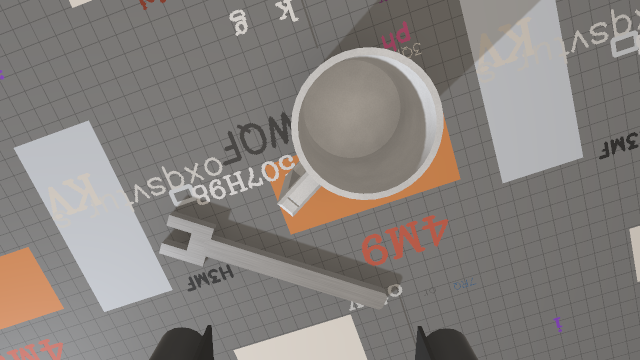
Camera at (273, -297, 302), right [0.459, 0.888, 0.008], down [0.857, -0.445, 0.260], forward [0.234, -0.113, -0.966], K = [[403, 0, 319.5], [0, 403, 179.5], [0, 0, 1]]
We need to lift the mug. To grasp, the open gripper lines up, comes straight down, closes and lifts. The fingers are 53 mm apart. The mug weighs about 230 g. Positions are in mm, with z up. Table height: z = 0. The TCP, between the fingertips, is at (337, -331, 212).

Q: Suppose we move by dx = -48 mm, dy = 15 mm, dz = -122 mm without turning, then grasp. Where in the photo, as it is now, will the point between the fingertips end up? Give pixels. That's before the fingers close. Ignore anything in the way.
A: (300, 117)

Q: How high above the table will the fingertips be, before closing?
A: 89 mm

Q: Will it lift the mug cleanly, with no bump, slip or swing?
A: Yes

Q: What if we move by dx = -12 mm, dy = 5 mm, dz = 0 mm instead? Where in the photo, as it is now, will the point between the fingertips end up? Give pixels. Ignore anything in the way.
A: (310, 311)

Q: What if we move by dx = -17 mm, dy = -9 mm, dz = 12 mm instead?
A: (246, 350)
